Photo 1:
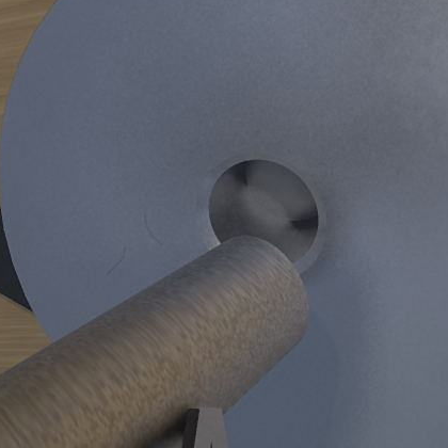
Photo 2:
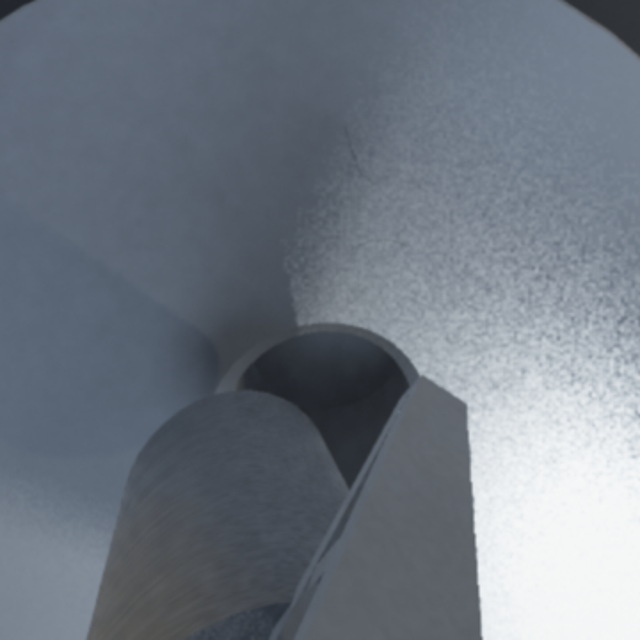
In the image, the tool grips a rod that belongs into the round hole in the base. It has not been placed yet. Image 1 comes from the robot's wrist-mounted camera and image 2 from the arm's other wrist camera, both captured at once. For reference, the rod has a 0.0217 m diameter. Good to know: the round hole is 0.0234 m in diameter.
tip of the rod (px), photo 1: (257, 294)
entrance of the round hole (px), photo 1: (259, 218)
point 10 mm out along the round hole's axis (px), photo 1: (244, 239)
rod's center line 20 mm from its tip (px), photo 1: (181, 350)
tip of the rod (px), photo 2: (230, 492)
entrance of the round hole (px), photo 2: (319, 426)
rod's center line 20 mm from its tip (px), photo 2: (235, 547)
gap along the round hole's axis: 14.3 mm
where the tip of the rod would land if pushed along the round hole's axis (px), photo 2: (246, 427)
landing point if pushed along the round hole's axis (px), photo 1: (277, 258)
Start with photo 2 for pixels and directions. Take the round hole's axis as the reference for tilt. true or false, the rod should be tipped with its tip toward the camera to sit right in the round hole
true
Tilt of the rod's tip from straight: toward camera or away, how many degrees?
Away, 18°
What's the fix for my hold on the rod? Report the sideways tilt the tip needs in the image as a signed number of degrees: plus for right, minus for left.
6°
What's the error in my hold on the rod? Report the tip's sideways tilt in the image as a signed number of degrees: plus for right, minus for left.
-6°
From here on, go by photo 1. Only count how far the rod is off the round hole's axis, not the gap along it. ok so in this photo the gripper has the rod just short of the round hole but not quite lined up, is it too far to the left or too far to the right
too far to the right
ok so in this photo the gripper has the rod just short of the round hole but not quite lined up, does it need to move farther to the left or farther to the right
farther to the left
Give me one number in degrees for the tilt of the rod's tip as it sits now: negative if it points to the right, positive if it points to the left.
-19°
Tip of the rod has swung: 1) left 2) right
2
